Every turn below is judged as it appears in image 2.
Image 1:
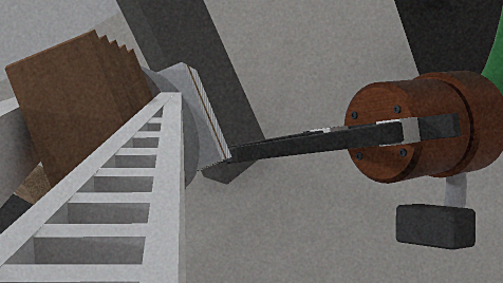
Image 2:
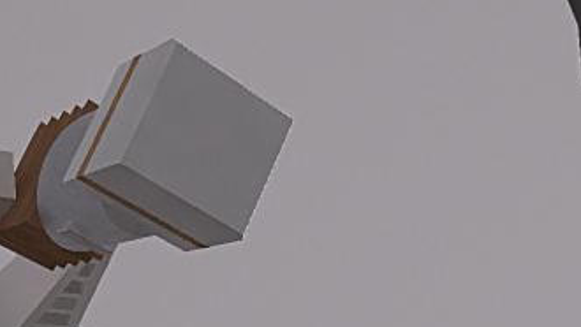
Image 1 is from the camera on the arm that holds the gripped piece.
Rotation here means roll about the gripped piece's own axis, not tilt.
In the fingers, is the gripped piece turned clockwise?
yes
